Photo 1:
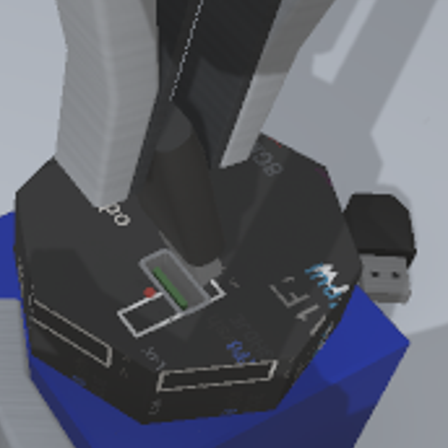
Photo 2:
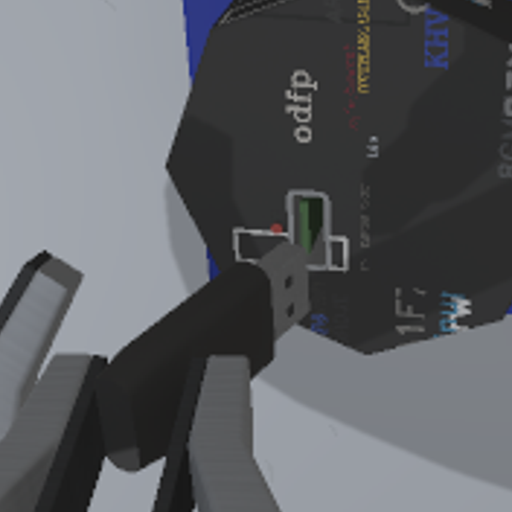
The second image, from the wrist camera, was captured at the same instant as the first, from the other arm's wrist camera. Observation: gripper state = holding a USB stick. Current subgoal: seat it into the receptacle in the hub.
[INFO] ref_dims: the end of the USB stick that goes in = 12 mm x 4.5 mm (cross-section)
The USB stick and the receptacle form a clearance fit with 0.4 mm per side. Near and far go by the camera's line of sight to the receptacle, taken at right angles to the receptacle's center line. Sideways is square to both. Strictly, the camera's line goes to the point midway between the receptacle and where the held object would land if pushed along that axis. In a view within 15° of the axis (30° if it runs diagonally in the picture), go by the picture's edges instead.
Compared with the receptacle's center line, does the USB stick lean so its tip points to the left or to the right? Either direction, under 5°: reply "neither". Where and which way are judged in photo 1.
Right

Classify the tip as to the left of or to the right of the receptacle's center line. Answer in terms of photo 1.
Right

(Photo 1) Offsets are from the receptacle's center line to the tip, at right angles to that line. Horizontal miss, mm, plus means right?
2 mm

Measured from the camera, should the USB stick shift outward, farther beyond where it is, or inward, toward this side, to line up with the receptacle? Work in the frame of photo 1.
Outward

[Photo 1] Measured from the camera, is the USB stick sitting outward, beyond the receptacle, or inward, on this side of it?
Inward

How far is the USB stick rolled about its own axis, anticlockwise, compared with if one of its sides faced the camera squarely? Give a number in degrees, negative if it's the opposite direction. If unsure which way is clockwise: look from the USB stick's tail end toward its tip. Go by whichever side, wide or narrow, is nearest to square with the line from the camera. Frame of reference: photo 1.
20

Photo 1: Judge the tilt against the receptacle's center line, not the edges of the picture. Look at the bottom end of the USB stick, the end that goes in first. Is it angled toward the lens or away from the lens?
away

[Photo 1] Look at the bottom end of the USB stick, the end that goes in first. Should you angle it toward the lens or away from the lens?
toward
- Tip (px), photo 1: [192, 256]
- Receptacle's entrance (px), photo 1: [174, 281]
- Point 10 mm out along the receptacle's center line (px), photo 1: [182, 246]
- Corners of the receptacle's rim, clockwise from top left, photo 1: [143, 263], [166, 252], [206, 300], [182, 312]
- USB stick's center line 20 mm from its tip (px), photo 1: [175, 199]
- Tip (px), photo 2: [297, 276]
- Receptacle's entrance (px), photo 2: [309, 231]
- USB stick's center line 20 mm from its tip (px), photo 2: [224, 336]
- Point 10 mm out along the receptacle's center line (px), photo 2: [296, 260]
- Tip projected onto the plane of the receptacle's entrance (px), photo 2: [310, 245]
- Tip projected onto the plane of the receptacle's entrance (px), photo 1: [183, 292]

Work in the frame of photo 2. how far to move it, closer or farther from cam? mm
closer, 2 mm

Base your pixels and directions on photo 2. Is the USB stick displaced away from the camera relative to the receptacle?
Yes
